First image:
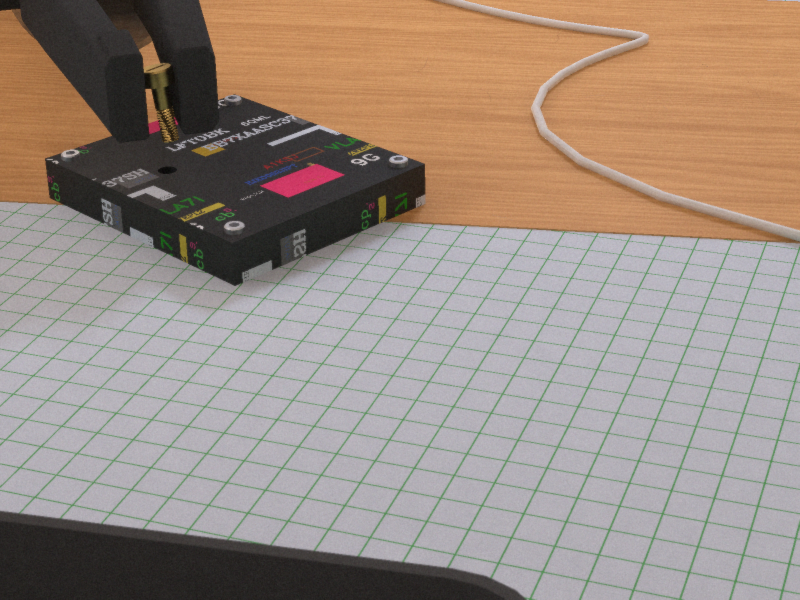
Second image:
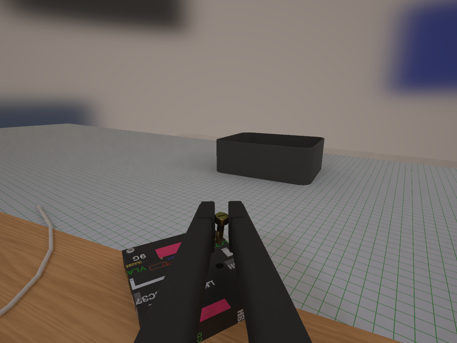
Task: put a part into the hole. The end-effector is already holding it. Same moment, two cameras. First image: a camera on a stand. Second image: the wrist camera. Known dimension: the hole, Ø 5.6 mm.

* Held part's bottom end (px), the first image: [170, 139]
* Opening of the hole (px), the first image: [167, 170]
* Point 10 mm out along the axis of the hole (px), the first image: [164, 138]
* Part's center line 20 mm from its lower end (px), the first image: [156, 72]
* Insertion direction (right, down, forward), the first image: [0.01, 0.89, 0.46]
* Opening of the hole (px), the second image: [219, 265]
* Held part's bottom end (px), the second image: [218, 241]
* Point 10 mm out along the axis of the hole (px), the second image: [219, 252]
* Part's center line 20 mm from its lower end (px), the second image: [221, 217]
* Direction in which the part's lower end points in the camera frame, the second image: [-0.11, 0.92, 0.37]
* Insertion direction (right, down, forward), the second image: [0.00, 0.96, 0.28]
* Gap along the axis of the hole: 13 mm
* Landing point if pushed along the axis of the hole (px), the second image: [219, 257]
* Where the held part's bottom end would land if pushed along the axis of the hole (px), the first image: [174, 181]
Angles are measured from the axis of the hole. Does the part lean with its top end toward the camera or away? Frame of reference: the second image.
toward
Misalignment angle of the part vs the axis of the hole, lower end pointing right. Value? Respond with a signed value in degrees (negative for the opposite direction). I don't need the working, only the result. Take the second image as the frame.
-6.1
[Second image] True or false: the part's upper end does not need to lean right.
true
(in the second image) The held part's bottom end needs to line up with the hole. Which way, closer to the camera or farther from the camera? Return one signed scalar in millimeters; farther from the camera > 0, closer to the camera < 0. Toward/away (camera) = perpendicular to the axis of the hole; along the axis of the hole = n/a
-9
